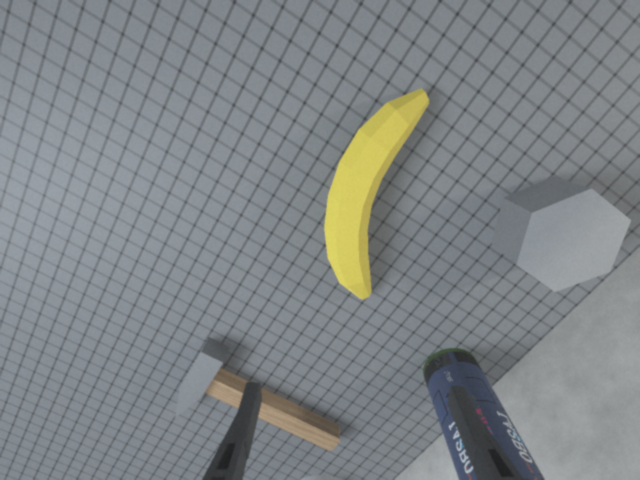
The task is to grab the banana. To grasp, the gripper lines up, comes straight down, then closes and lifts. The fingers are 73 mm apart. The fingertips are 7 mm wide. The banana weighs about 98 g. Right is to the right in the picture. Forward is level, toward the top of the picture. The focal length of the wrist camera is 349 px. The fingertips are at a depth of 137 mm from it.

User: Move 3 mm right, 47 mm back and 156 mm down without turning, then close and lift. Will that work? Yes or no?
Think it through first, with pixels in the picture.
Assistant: Open fingertips: [301, 295] and [386, 295]
Their height above the table: 14 mm
Way in: clear.
The fingers overlap it by 3 mm from their tips.
They meet a corner or a slope.
That's too steep for friction to hold.
Answer: No

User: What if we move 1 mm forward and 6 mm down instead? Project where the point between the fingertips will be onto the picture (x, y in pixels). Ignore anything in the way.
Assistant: [353, 379]

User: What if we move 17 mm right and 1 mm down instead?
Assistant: [397, 391]

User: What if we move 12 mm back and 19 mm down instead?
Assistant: [350, 380]

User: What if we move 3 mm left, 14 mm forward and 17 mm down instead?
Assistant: [345, 335]
